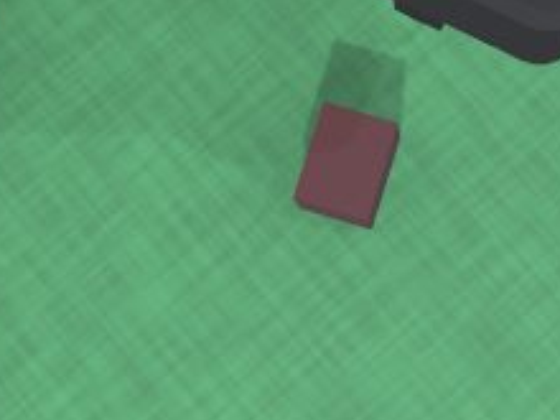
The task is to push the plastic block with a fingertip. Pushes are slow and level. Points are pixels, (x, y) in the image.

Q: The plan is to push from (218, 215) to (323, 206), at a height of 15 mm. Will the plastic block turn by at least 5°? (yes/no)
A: yes
